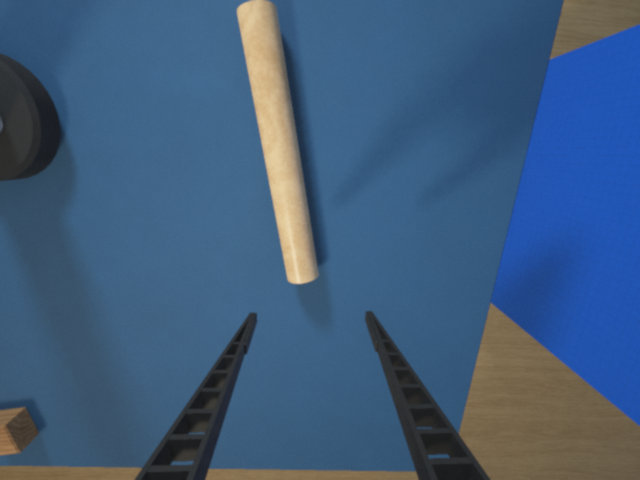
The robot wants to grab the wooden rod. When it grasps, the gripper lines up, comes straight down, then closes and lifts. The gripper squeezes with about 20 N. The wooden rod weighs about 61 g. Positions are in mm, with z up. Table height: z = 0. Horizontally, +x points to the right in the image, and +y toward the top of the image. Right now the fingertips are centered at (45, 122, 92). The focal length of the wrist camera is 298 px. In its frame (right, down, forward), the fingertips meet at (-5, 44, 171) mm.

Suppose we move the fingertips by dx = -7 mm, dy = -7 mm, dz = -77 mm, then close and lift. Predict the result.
It's held firmly, and lifts cleanly.
